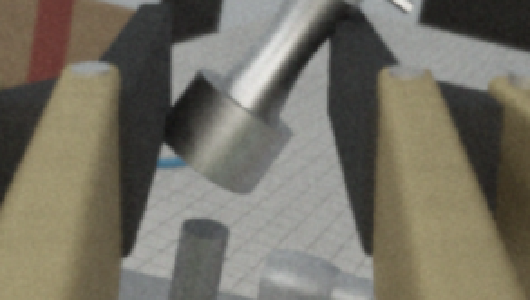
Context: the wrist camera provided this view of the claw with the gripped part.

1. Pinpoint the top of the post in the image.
[205, 228]

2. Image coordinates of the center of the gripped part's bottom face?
[203, 160]

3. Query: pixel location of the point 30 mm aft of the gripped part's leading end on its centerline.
[308, 17]

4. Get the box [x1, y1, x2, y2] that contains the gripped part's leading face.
[156, 126, 250, 196]

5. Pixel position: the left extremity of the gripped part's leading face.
[156, 128]

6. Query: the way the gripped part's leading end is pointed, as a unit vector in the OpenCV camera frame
[-0.59, 0.81, 0.04]

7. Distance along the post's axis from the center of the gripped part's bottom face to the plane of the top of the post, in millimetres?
6.0 mm

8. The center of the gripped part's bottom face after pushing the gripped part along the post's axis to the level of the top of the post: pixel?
[197, 193]

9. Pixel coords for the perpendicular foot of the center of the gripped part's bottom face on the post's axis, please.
[212, 192]

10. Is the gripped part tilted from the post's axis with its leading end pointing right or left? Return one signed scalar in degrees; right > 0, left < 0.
-25

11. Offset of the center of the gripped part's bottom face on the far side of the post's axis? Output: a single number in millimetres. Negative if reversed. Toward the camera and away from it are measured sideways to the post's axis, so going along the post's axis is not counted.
+13.4

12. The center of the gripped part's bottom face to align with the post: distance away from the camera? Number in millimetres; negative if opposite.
-13.4

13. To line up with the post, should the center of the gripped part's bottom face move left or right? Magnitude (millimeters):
Right, 2.3 mm

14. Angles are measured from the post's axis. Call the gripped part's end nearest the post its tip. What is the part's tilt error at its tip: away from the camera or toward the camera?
The tip is off by 6° toward the camera.

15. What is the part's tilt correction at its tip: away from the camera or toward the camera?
The tip needs 6° away from the camera.
